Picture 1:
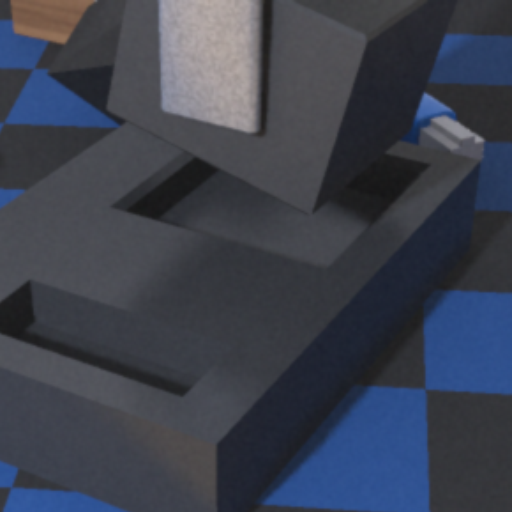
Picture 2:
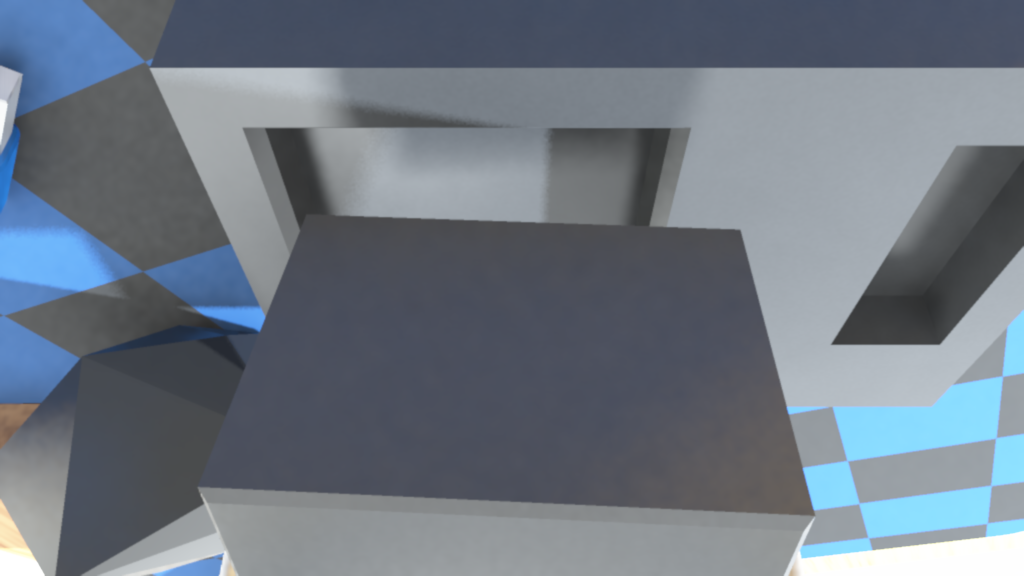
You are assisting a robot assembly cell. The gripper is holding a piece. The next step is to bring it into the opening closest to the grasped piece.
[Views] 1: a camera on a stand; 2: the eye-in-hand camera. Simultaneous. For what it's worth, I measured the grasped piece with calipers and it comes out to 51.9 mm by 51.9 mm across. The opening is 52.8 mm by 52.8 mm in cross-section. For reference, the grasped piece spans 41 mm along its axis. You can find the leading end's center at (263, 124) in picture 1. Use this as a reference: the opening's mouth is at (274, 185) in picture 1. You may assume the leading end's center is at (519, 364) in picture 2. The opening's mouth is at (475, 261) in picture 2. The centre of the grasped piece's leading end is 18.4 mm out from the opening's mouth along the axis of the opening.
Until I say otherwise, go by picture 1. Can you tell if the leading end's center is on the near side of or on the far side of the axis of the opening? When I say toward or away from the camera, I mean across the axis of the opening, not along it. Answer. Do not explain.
Near side
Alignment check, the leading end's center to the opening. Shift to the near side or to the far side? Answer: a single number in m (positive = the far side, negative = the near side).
+0.0061
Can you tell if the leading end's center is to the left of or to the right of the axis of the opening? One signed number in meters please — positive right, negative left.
-0.0028
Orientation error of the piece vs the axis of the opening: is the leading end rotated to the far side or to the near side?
Far side
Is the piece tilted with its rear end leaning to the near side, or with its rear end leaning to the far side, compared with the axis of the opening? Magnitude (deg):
4° to the near side
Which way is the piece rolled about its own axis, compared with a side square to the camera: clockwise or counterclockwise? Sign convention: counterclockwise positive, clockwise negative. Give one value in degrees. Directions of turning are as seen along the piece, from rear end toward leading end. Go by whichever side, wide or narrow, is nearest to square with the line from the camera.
-22
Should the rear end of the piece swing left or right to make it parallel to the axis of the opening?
Left
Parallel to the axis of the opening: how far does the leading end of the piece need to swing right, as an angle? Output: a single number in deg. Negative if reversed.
+13
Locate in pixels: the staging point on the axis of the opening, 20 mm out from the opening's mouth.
(276, 106)
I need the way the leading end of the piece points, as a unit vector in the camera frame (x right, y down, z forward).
[-0.21, 0.72, 0.66]
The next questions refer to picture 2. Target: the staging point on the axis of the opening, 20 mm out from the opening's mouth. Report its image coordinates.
(471, 375)
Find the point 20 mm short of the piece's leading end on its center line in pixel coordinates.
(512, 483)
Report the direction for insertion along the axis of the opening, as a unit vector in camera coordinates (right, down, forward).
[0.00, -0.82, 0.57]
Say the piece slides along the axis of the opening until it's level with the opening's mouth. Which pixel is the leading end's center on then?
(518, 260)
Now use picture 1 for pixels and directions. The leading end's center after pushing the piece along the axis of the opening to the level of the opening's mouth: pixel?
(262, 197)
